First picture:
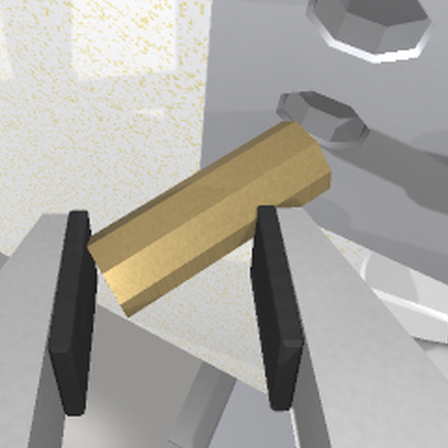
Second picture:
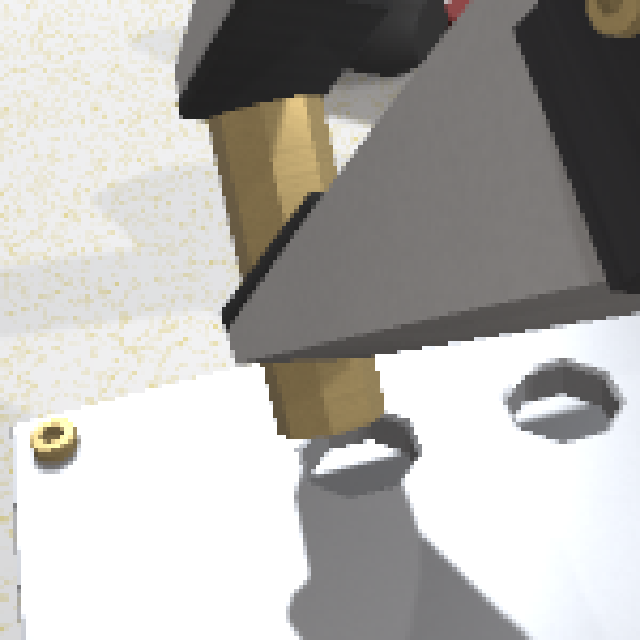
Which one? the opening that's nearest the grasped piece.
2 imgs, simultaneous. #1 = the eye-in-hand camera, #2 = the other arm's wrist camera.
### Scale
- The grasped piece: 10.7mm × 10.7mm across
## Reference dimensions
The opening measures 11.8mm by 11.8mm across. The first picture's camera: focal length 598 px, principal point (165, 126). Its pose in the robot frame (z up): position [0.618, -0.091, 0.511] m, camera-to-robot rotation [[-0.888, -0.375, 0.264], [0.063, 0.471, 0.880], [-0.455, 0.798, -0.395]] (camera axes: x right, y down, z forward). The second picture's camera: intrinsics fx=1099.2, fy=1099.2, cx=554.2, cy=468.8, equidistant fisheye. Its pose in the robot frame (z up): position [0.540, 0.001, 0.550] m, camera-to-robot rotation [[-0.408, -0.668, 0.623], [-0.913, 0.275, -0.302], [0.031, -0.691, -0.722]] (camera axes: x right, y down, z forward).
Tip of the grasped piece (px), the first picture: (305, 154)
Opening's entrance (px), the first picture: (321, 121)
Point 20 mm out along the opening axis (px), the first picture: (266, 244)
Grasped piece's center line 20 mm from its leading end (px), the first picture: (187, 227)
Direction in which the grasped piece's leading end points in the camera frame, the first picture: [0.85, -0.49, 0.21]
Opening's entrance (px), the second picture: (358, 449)
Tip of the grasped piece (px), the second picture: (332, 422)
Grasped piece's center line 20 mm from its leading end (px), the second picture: (289, 232)
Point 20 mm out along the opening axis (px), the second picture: (339, 299)
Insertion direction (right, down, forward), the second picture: [-0.03, 0.69, 0.72]
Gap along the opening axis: 0.005 m
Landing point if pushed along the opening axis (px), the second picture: (337, 454)
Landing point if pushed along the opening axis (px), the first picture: (317, 128)
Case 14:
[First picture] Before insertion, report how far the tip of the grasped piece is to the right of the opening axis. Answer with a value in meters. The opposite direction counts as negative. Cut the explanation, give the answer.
0.000
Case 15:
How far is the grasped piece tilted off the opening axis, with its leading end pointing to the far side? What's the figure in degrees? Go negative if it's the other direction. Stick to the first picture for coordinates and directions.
-1
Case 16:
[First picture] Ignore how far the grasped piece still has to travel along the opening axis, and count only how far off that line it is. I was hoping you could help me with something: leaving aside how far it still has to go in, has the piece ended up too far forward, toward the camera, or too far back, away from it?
back
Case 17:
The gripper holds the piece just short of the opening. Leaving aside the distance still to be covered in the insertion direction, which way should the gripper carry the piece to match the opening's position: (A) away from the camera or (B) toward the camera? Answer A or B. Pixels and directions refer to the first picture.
B
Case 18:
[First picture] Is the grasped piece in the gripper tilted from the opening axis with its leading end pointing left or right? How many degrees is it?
31° right
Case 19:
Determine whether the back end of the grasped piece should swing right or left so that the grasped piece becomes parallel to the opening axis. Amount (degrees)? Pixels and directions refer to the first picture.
31° right
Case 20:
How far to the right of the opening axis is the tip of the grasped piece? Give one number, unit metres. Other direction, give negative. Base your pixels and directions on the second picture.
-0.002
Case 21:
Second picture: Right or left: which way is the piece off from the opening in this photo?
It's off to the left.
